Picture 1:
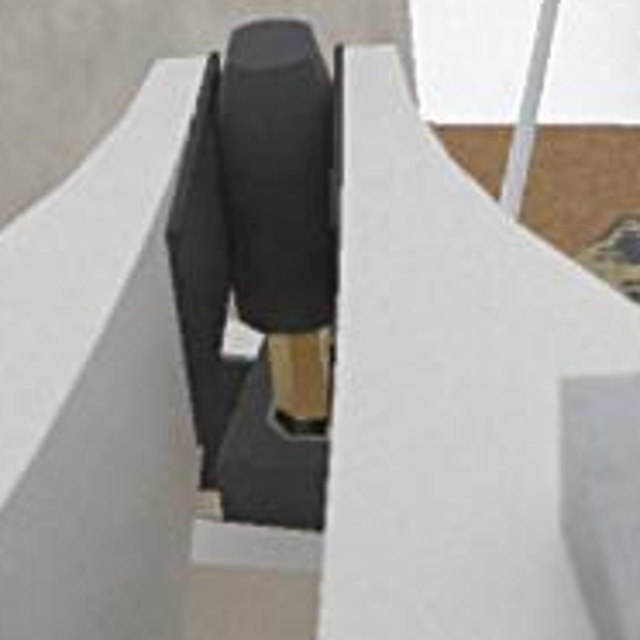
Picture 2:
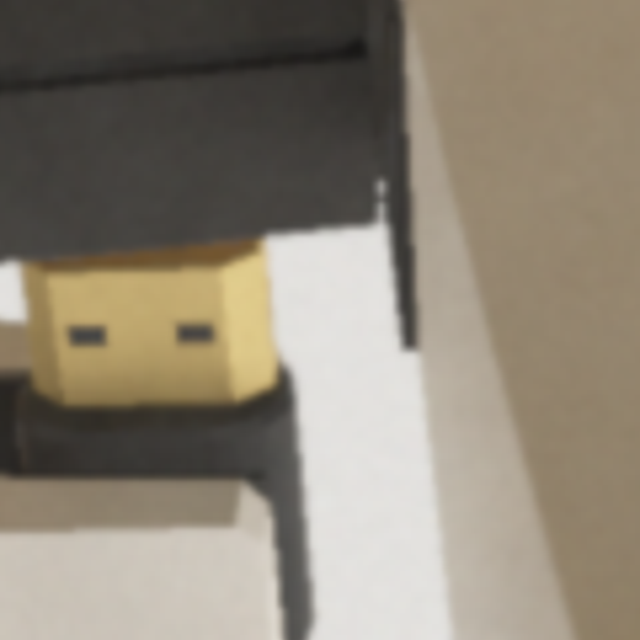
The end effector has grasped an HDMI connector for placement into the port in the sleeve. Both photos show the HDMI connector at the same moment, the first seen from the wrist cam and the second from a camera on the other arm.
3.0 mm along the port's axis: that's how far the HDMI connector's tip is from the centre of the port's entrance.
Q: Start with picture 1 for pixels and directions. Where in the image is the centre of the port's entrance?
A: [311, 387]

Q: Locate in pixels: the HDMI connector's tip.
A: [303, 373]

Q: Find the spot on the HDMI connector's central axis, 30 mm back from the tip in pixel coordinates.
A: [271, 61]

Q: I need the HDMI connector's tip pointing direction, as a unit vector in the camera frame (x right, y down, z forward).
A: [0.06, 0.89, 0.44]

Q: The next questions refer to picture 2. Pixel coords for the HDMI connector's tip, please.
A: [139, 248]

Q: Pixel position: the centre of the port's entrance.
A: [171, 197]

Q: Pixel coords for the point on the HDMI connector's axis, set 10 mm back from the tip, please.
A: [156, 400]

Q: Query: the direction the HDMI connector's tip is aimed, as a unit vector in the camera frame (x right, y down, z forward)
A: [-0.07, -0.94, -0.34]

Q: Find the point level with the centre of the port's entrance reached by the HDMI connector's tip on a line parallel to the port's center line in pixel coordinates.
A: [134, 201]

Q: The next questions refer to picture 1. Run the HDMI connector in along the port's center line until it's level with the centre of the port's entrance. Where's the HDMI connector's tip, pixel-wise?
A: [306, 400]

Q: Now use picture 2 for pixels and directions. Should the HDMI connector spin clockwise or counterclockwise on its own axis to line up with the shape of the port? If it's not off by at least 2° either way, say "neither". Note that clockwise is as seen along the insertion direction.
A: Clockwise

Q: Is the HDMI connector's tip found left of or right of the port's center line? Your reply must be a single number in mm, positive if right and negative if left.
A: -2.1

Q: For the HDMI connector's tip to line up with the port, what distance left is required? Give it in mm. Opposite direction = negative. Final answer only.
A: -2.1

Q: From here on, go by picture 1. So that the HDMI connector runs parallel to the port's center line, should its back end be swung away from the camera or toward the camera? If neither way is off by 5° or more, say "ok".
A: ok

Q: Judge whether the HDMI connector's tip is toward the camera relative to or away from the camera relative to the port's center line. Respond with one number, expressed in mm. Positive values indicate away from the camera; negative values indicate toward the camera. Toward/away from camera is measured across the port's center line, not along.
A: -2.0

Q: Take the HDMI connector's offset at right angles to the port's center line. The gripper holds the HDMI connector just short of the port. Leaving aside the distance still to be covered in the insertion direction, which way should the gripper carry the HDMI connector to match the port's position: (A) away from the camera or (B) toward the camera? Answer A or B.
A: A
